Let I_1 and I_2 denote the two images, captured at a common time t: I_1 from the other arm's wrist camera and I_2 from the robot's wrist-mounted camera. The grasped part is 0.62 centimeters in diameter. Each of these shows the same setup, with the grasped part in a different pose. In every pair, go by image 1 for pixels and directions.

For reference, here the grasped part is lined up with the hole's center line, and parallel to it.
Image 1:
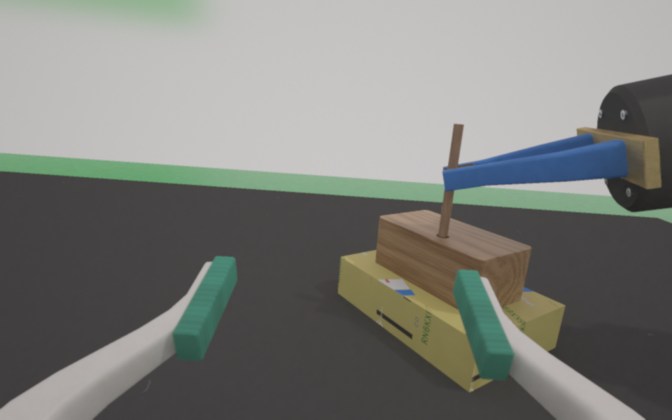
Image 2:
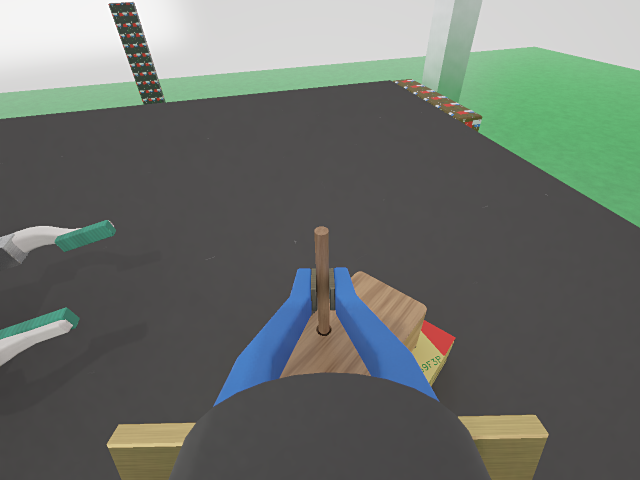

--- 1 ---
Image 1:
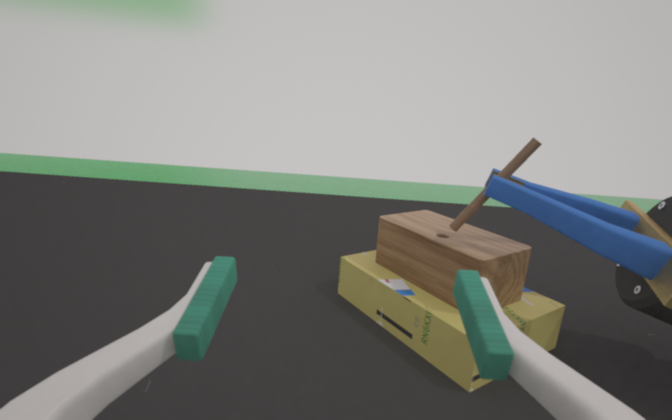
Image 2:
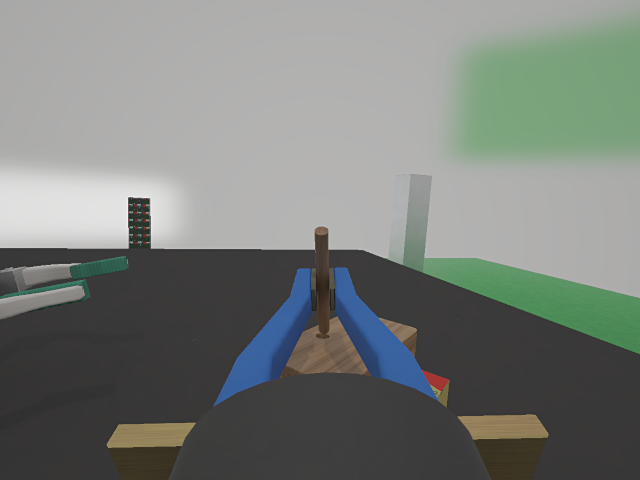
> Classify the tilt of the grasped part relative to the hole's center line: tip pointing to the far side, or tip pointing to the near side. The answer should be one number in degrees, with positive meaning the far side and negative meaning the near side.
6

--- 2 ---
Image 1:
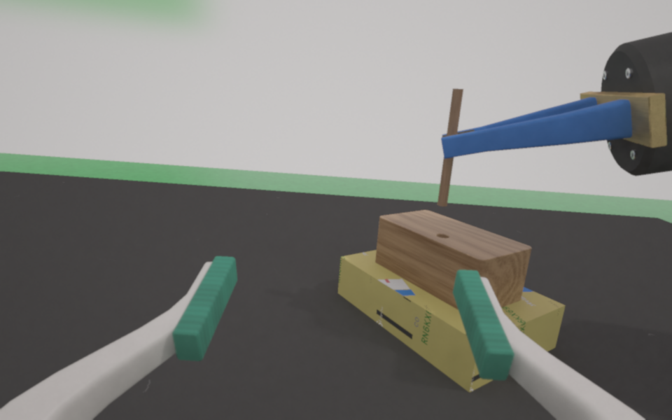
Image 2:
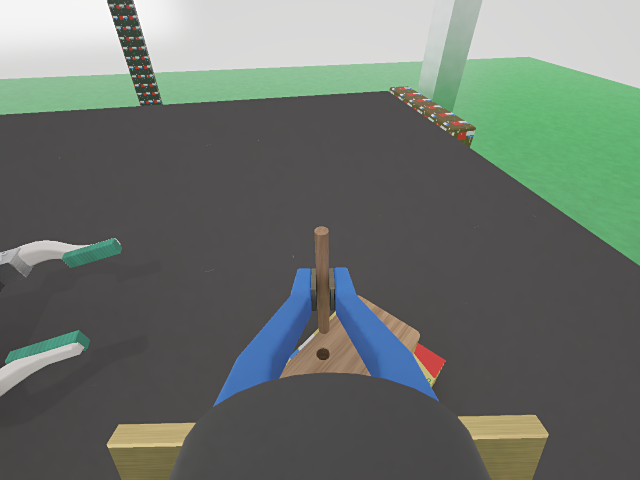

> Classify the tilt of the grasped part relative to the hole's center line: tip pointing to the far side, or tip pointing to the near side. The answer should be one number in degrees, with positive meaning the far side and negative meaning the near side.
2
